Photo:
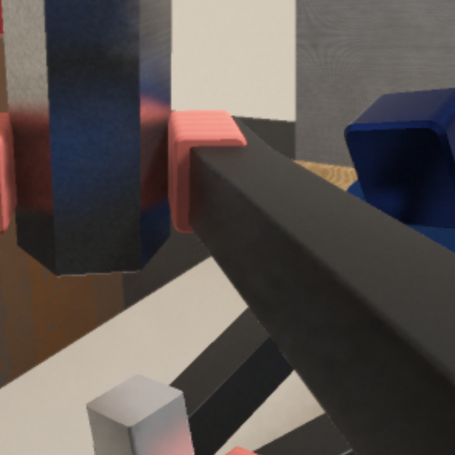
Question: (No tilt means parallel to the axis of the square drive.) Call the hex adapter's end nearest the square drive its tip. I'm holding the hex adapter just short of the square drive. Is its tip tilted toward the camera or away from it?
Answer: Away from the camera.
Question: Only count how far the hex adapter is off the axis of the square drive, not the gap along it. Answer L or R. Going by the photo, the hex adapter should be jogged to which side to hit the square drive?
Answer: R
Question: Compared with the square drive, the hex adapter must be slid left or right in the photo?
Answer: Right
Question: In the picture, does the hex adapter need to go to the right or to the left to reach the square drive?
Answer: It needs to go to the right.
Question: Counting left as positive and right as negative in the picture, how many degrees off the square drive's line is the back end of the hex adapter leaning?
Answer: -8.7°
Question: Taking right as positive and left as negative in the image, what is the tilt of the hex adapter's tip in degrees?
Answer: -8.7°
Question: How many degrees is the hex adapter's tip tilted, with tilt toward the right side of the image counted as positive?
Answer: -8.7°
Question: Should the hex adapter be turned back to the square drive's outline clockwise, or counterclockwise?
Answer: clockwise
